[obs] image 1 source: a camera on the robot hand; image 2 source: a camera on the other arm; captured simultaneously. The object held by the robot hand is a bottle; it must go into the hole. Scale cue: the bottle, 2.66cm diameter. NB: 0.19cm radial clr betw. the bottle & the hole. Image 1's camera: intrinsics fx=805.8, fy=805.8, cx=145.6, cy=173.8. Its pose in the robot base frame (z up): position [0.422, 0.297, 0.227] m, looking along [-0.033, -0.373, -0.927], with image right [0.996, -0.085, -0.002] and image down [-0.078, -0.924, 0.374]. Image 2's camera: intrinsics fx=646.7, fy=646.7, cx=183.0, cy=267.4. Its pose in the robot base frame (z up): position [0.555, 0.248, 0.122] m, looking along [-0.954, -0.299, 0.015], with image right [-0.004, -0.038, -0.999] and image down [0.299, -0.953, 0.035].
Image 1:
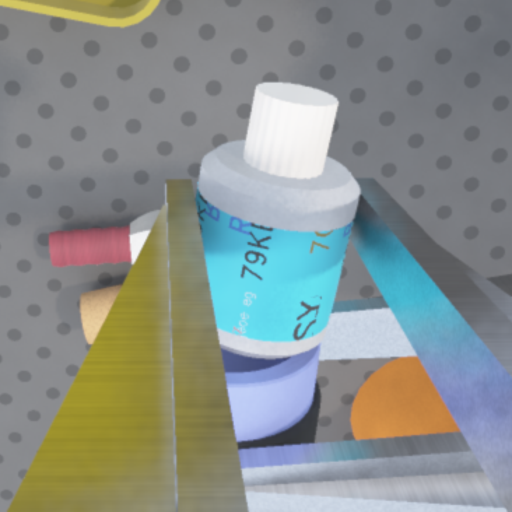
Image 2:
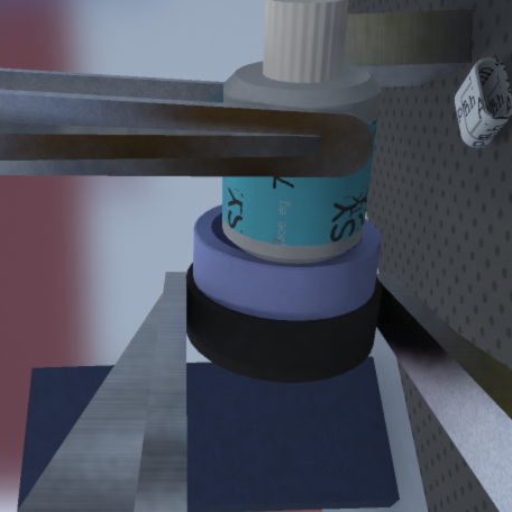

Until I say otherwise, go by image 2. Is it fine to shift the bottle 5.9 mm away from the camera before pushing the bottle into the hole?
No. Swing the bottle's tail end 4° away from the camera, pivoting on its leading end. Then make that move, and guide it straight in.
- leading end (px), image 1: (249, 322)
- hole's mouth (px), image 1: (216, 325)
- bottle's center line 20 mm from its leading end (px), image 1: (270, 221)
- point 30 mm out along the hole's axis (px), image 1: (232, 168)
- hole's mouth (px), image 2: (286, 228)
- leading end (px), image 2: (290, 234)
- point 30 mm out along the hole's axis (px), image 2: (298, 75)
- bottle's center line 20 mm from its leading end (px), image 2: (297, 134)
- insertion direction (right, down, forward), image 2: [-0.01, 0.90, 0.44]
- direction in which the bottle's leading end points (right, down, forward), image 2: [0.02, 0.87, 0.50]
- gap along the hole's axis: 1.0 mm
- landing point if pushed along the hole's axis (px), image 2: (290, 239)
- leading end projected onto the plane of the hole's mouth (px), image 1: (249, 327)
